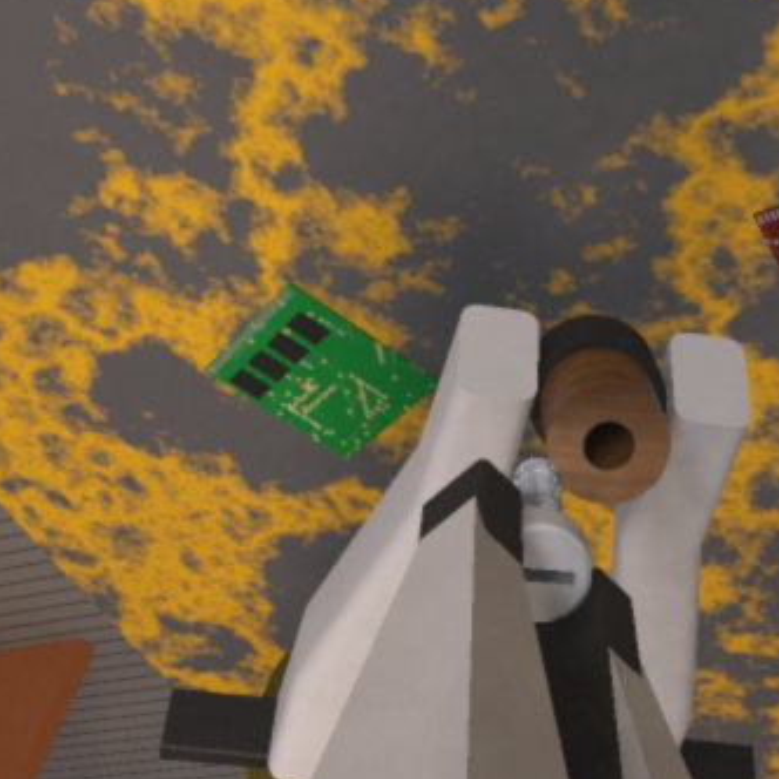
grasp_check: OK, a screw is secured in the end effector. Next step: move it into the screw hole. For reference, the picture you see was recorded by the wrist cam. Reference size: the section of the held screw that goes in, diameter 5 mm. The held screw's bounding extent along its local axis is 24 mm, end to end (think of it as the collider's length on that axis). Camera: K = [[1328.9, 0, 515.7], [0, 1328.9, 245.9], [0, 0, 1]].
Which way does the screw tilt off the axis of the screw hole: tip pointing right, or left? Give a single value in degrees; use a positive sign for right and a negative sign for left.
+1.6

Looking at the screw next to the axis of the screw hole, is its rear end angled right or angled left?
Left

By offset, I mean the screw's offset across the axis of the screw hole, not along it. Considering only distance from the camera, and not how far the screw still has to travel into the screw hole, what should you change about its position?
Move it farther from the camera

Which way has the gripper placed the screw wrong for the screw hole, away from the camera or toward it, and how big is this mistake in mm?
Toward the camera, 2 mm.

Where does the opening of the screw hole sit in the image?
[608, 446]

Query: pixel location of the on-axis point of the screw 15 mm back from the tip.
[538, 536]

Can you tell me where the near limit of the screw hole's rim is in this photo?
[604, 421]

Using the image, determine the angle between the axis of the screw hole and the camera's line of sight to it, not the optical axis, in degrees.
22.4

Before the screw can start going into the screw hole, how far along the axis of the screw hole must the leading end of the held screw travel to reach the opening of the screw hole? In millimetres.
11 mm

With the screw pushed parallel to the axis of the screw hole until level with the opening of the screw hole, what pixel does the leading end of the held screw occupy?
[532, 440]

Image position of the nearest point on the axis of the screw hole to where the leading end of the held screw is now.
[618, 485]
